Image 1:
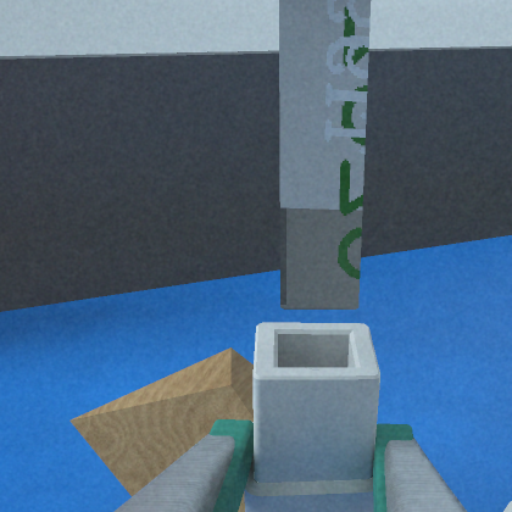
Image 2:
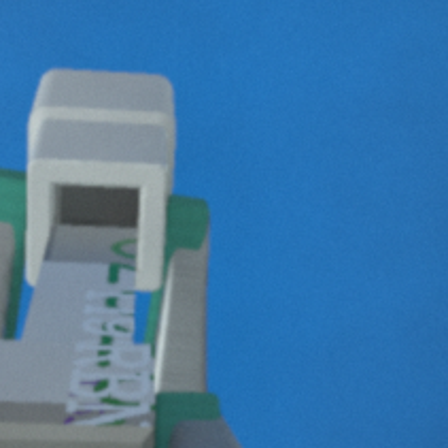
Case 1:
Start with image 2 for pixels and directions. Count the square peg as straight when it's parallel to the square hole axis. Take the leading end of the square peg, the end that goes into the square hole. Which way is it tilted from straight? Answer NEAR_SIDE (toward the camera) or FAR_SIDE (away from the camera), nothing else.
FAR_SIDE
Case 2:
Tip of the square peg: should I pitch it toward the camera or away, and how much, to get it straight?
Toward, 4°
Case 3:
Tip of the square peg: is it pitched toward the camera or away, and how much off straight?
Away, 4°
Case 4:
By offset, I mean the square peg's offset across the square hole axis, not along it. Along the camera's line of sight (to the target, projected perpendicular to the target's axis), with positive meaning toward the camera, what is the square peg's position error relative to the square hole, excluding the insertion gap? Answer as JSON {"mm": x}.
{"mm": -1.7}
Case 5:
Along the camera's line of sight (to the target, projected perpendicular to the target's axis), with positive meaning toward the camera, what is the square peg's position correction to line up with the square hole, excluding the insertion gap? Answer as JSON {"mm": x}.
{"mm": 1.7}
